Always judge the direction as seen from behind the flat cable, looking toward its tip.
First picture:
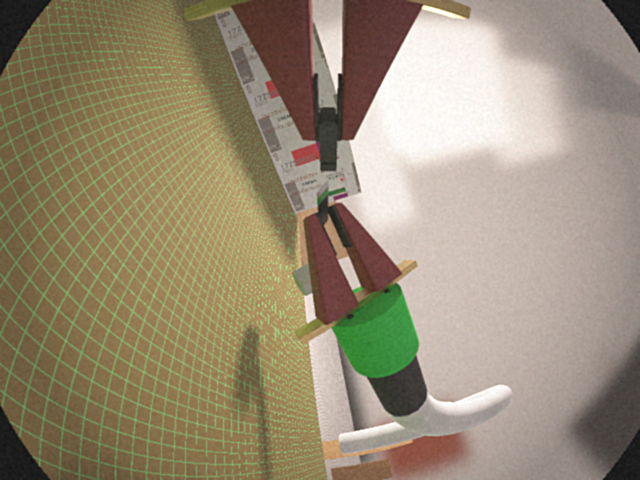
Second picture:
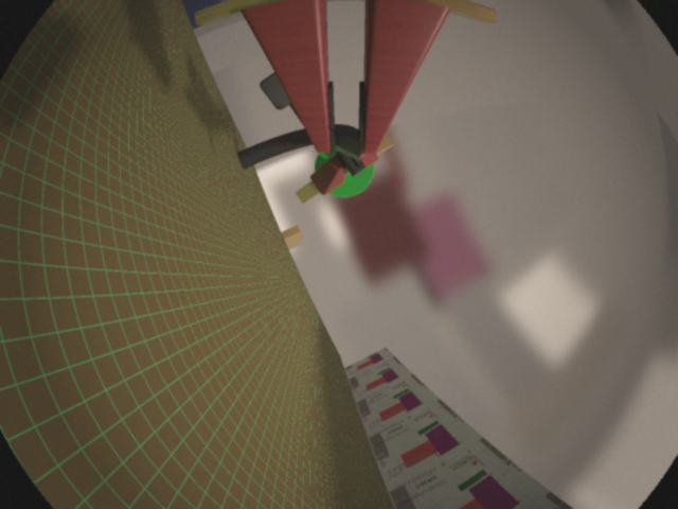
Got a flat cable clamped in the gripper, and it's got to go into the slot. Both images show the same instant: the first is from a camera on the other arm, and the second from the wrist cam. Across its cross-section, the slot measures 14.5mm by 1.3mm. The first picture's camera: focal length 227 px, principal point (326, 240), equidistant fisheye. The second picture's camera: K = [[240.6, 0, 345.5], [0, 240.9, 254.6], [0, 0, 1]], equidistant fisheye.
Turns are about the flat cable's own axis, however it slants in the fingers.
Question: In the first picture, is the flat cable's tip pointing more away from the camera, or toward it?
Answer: Toward
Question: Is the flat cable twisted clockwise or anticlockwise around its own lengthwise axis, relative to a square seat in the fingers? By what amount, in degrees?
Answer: 28.5° clockwise
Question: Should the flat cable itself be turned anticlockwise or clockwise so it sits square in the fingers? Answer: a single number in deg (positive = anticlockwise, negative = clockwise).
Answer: 28.5
